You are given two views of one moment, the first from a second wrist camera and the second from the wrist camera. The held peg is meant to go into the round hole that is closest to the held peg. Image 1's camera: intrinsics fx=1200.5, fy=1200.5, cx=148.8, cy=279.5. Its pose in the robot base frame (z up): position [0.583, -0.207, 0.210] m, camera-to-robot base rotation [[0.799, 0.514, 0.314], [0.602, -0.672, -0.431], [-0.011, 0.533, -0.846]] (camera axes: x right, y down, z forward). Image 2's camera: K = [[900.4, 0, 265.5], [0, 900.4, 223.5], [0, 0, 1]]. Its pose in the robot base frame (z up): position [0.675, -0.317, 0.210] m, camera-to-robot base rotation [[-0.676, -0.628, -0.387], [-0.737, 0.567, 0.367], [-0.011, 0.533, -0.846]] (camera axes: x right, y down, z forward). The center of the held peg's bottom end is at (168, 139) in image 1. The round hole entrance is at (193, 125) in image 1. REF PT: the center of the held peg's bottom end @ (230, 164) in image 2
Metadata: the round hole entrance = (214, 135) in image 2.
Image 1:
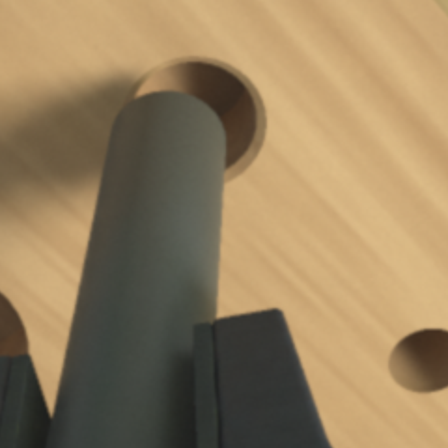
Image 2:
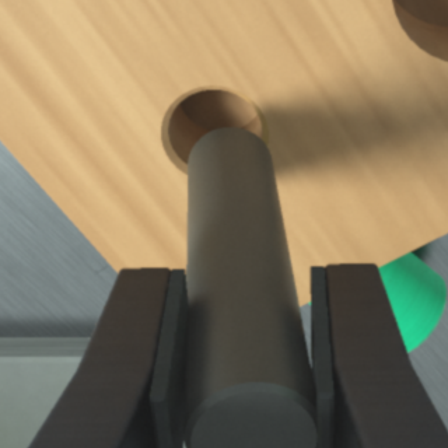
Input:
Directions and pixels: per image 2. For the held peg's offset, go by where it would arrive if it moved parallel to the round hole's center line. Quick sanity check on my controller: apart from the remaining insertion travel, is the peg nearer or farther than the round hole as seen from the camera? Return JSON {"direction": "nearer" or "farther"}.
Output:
{"direction": "farther"}
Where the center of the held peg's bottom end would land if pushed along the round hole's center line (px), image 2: (231, 145)
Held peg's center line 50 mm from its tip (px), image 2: (244, 326)

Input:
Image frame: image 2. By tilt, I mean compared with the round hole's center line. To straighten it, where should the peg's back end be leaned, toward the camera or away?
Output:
It should be leaned away from the camera.

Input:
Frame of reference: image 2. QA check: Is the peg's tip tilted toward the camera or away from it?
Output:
The tip is tilted 4.6° away from the camera.
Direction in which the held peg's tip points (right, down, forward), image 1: [0.08, -0.60, 0.80]
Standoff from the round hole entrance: 7 mm
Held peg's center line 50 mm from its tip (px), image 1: (134, 405)
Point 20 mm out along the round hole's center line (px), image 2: (207, 190)
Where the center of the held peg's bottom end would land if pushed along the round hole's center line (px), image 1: (168, 116)
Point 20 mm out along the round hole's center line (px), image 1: (196, 196)

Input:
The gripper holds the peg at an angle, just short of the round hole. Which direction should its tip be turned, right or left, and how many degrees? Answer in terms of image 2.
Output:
Right, 4.1 degrees

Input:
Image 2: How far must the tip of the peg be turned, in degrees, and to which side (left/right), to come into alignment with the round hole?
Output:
4.1 degrees, right

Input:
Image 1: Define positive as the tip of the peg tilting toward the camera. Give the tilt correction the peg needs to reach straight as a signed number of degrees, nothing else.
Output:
-4.6

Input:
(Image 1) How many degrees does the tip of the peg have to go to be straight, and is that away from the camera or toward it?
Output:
4.6°, away from the camera

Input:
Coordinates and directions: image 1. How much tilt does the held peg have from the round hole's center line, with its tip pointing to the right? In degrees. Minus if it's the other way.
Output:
4.0
